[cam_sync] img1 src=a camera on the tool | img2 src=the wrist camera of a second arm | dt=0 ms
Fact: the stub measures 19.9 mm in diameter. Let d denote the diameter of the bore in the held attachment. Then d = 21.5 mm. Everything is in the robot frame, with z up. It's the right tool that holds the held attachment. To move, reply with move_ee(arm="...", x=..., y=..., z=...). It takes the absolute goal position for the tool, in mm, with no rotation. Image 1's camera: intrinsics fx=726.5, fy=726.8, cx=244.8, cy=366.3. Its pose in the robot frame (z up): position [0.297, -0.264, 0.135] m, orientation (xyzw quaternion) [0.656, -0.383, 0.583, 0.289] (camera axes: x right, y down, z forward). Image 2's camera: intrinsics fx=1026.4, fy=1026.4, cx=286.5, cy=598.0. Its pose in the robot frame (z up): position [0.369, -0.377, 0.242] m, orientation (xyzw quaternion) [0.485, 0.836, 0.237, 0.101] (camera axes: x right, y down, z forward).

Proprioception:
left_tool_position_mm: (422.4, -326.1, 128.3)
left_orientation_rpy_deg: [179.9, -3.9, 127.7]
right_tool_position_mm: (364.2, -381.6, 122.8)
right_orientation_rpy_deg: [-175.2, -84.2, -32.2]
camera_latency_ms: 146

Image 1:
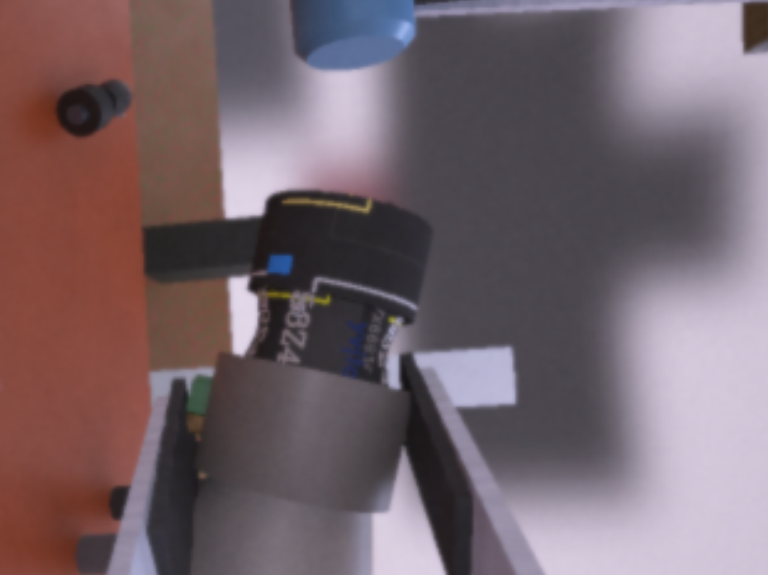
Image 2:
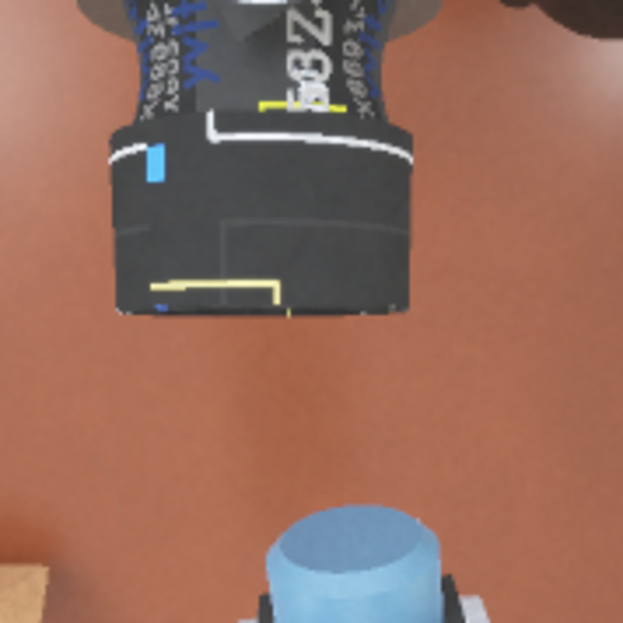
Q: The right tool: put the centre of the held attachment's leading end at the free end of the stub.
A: move_ee(arm="right", x=380.6, y=-360.8, z=125.7)
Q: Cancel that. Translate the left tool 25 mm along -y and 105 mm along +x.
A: move_ee(arm="left", x=527.4, y=-351.1, z=128.3)
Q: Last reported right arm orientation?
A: [-175.2, -84.2, -32.2]
